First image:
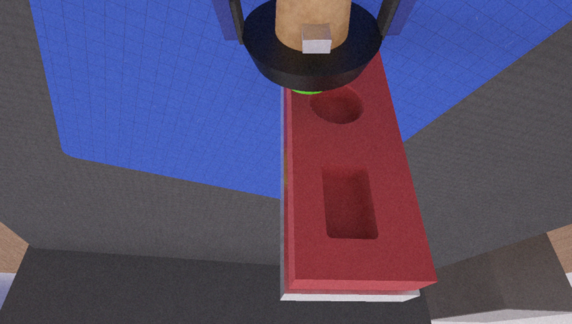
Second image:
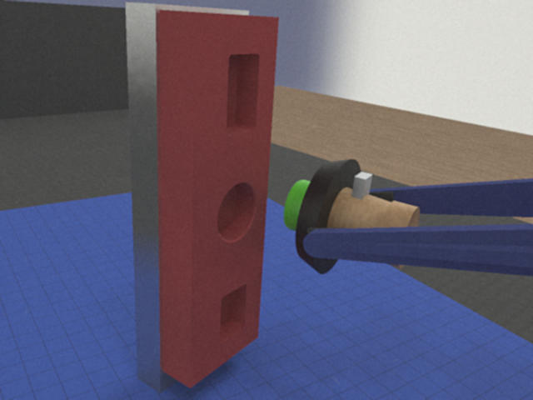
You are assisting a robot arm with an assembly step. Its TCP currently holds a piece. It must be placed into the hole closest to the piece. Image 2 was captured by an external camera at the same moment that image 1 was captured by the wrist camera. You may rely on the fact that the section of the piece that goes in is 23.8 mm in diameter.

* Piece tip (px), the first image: (308, 75)
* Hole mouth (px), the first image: (336, 101)
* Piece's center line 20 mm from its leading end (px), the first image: (311, 34)
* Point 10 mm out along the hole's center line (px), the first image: (341, 87)
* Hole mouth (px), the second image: (237, 212)
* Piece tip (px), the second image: (295, 204)
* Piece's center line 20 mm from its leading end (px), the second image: (335, 216)
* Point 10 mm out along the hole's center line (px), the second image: (255, 218)
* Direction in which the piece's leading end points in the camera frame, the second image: [-0.86, -0.26, 0.43]
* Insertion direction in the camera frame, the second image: [-0.81, -0.25, 0.54]
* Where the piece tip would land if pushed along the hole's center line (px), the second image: (261, 194)
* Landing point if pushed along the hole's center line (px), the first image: (301, 105)

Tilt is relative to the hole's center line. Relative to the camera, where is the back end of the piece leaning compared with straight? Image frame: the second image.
Away from the camera

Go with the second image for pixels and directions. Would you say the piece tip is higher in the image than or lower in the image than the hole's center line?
Higher

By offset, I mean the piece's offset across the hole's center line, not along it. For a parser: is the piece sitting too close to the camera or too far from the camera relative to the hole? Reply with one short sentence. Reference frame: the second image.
It is too far from the camera.

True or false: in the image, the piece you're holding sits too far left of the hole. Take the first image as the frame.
True

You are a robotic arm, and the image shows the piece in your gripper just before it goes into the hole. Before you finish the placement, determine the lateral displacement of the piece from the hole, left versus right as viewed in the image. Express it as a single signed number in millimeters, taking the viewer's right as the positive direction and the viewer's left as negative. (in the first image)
-16 mm
